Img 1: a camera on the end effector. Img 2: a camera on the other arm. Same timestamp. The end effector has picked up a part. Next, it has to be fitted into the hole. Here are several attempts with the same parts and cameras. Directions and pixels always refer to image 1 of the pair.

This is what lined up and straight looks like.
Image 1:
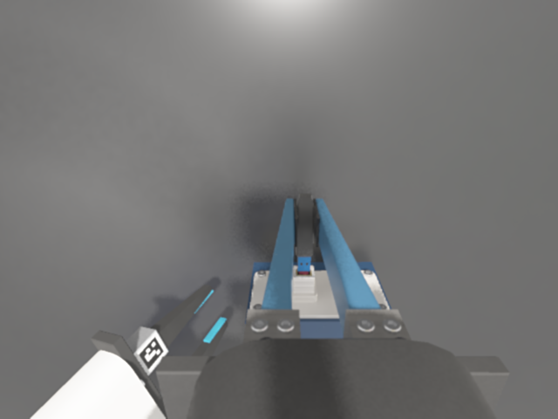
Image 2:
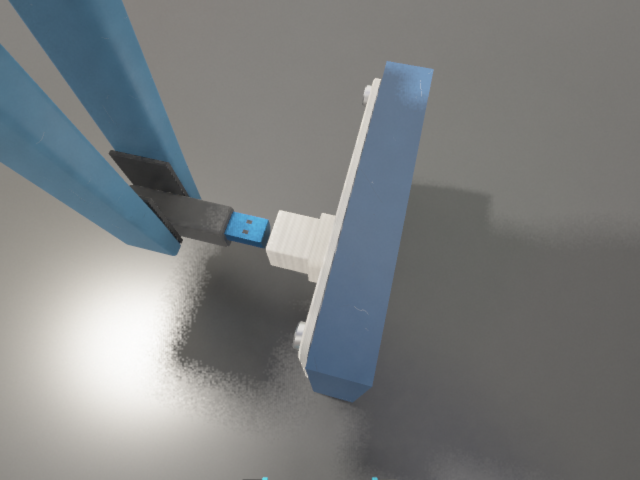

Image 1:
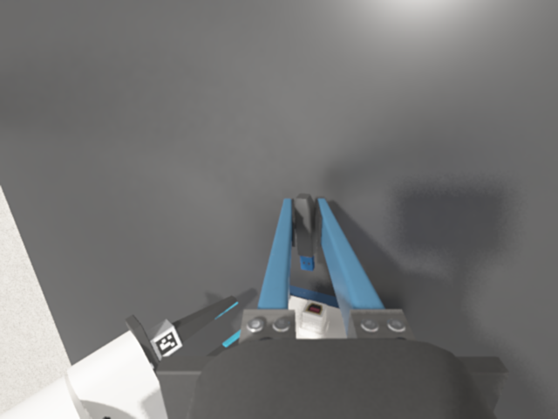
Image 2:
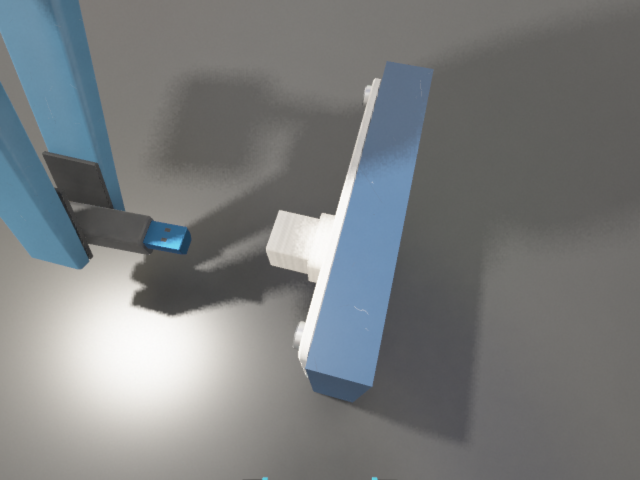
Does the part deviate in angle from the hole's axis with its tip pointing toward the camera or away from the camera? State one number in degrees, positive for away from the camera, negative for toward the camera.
2

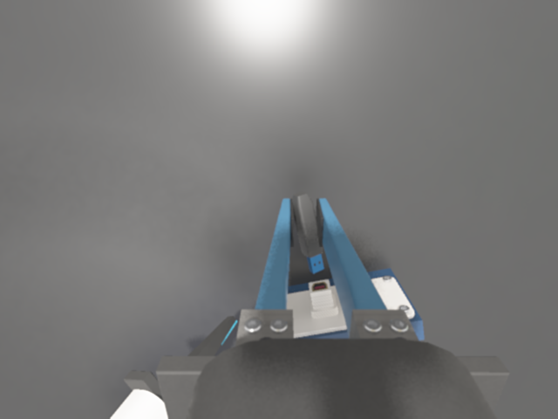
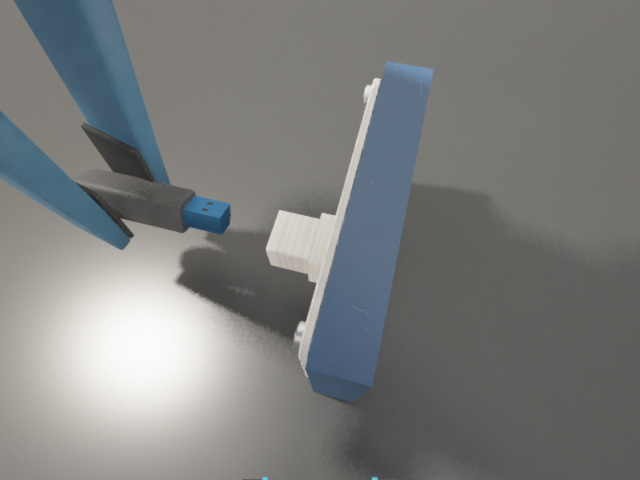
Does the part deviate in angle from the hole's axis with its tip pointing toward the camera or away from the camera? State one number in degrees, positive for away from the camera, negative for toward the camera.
0
